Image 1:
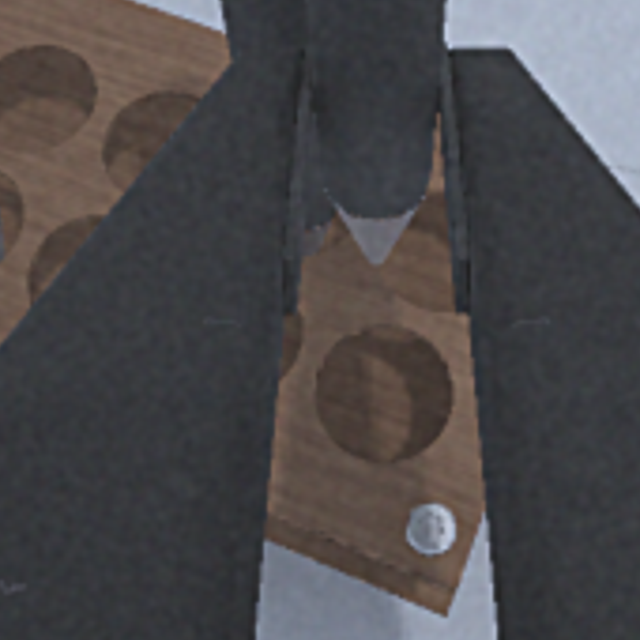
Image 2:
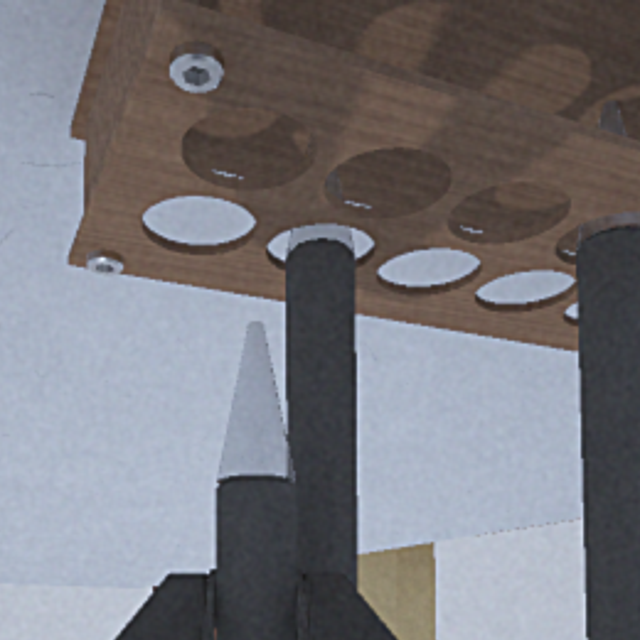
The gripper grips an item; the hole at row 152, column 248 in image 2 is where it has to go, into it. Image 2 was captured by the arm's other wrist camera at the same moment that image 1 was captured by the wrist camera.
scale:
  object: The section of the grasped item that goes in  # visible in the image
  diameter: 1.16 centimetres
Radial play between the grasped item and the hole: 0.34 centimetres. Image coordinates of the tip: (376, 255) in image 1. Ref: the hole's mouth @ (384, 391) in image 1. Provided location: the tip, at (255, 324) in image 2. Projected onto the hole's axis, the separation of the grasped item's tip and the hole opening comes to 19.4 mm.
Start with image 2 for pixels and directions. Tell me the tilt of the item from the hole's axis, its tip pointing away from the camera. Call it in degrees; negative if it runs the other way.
0

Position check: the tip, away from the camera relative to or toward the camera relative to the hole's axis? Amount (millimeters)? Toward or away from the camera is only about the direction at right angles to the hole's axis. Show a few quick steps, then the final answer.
Image 2: tip at (255, 324), hole at (248, 152)
Image 1: tip at (376, 255), hole at (384, 391)
Let g be the gap along the axis, d the offset away from image 2's camera, and s the offset to the right in image 2
s ≈ 1.1 mm
In image 2 it looks 22.4 mm out along the axis: 0.85 g + 0.53 d = 22.4
In image 1 it looks 16.1 mm out along the axis: 0.27 g + 0.96 d - 0.02 s = 16.1
Solving: g = 19.3 mm, d = 11.4 mm
=> 11.4 mm away

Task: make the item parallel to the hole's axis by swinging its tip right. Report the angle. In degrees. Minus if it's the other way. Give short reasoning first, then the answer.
Tip at (255, 324)
30 mm back along its center line: (255, 525)
If it were straight, that would be at (255, 525)
The difference has a component of 0.0 px right
At about 6.9 px/mm, that's 0.0 / 6.9 = 0.0 mm
Its back end leans asin(0.0 / 30) = 0° that way
=> 0
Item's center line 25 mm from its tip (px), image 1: (376, 165)
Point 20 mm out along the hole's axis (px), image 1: (384, 343)
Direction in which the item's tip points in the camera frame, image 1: [0.00, 0.51, 0.86]
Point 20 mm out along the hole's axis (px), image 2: (248, 296)
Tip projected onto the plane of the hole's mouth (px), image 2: (255, 198)
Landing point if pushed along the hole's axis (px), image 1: (376, 309)
